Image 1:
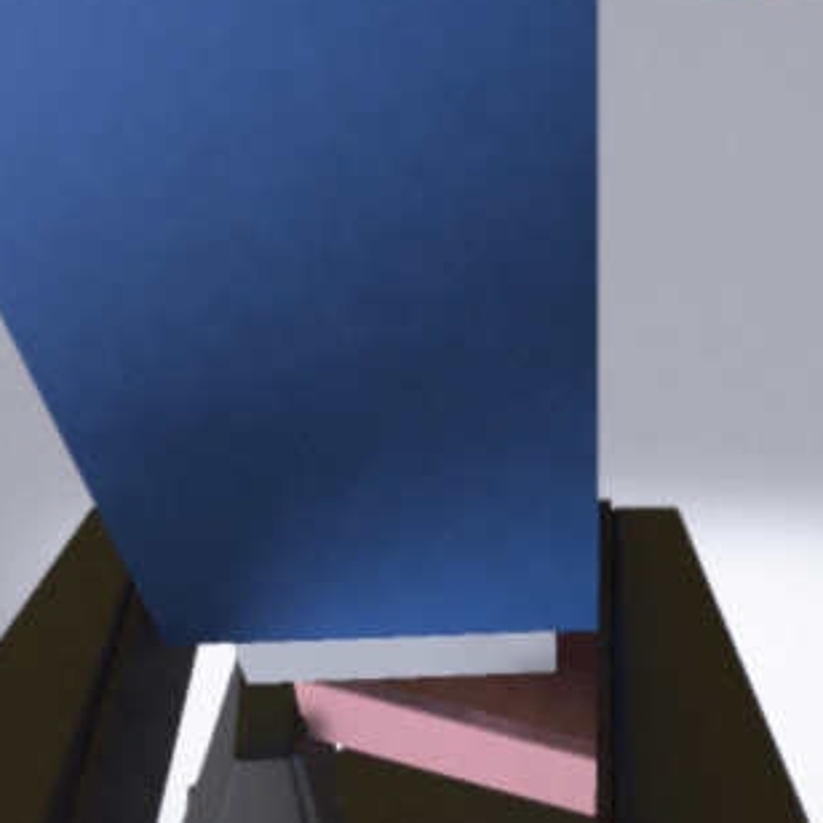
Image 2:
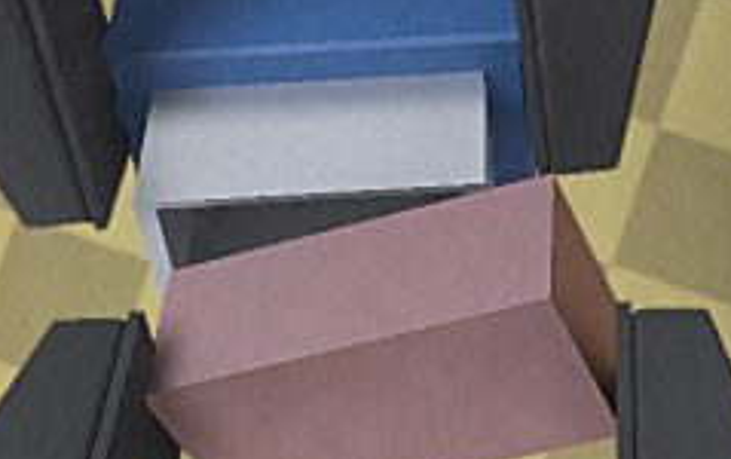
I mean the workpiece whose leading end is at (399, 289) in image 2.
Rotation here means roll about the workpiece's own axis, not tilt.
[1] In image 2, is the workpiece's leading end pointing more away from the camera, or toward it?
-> Away
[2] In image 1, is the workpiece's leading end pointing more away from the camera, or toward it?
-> Toward
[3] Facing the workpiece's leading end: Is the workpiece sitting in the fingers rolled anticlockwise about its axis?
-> No
